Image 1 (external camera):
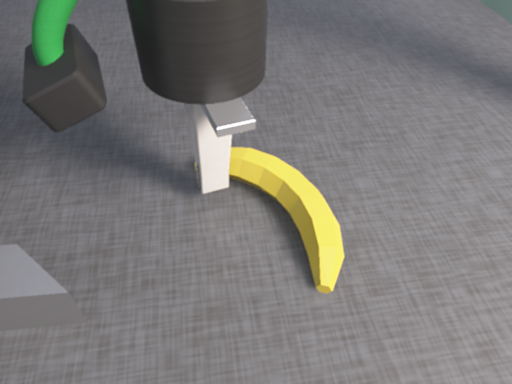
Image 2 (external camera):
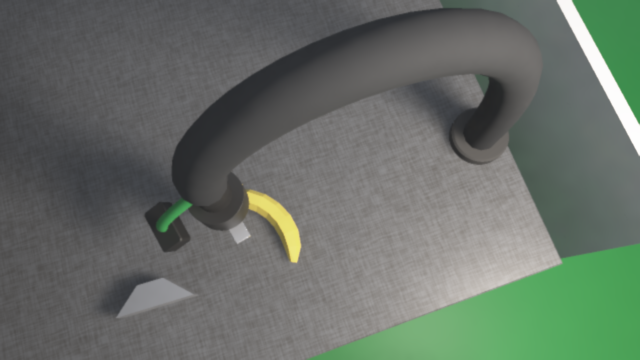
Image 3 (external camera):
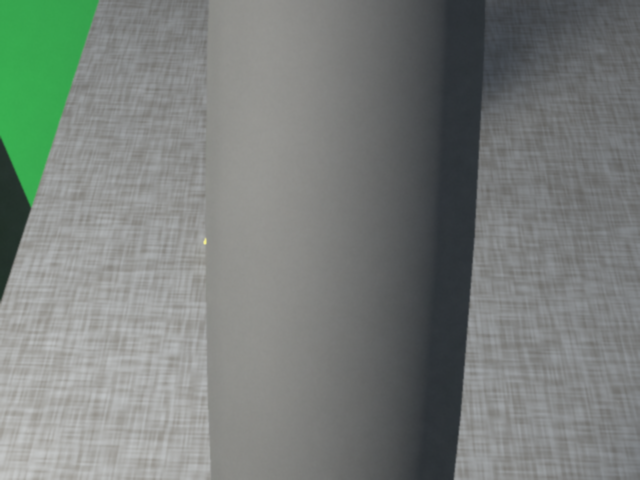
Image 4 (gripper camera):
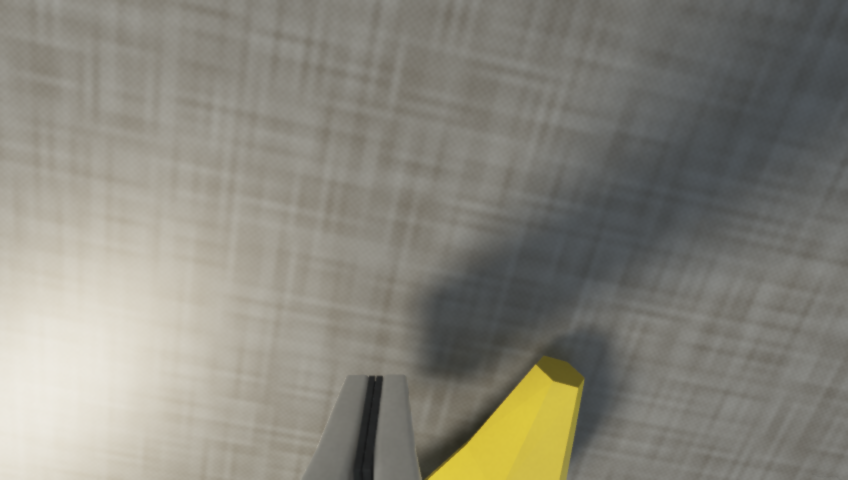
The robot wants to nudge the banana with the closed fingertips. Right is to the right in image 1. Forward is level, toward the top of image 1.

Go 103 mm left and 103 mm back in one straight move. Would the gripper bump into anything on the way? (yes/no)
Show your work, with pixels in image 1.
Path of the gripper's tip: (213, 185) to (19, 310)
Height above the table: 14 mm to 14 mm
After 111 mm, a finger hits the trapezoidal steel block at (43, 269).
Answer: yes
